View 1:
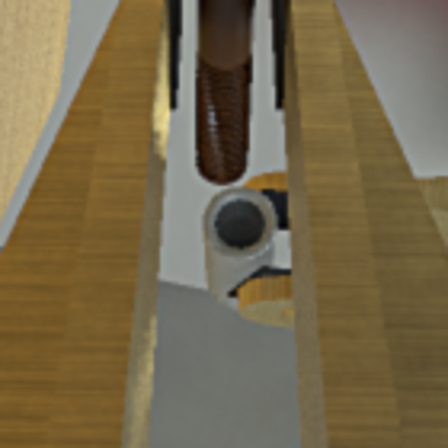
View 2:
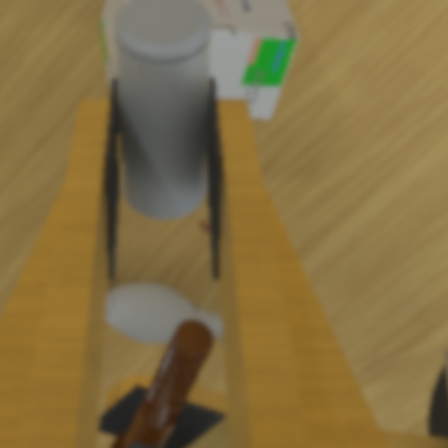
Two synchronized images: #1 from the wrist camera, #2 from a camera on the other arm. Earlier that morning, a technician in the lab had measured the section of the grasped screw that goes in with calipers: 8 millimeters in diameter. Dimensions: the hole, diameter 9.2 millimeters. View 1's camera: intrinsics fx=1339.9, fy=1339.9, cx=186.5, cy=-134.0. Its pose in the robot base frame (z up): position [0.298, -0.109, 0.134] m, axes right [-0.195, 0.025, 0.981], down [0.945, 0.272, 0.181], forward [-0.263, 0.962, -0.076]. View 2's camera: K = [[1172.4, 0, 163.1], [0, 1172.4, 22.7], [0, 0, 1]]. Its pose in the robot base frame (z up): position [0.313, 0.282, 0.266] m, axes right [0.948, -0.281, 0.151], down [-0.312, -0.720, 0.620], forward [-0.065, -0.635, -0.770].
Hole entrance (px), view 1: (240, 222)
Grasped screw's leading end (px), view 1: (221, 164)
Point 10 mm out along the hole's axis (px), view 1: (240, 205)
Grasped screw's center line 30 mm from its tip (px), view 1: (224, 36)
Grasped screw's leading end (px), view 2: (195, 335)
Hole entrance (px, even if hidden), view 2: (164, 187)
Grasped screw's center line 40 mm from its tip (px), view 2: (145, 440)
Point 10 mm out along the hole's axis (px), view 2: (164, 226)
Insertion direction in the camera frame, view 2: [-0.01, -0.74, -0.67]
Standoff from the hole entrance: 0.047 m
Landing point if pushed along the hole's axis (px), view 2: (198, 173)
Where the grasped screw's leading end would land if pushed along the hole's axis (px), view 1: (223, 252)
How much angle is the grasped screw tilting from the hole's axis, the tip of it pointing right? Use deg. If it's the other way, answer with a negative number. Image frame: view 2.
+15
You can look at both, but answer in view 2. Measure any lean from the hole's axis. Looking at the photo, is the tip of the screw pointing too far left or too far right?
It's pointing too far right.
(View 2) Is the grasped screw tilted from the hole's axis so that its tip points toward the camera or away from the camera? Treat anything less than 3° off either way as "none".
none
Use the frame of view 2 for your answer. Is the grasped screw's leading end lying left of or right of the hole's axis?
Right
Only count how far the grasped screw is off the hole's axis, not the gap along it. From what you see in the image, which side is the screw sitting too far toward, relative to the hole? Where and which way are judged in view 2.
The right
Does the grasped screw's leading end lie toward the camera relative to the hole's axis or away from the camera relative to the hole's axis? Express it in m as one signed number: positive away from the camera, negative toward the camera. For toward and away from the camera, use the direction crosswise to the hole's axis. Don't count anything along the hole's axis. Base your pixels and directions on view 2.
+0.003
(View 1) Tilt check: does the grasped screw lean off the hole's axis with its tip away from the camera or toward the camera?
Toward
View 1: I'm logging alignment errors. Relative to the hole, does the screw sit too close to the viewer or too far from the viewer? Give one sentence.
It sits too close to the viewer.
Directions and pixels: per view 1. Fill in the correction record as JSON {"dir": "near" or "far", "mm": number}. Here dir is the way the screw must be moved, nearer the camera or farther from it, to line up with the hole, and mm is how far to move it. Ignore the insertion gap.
{"dir": "far", "mm": 5}
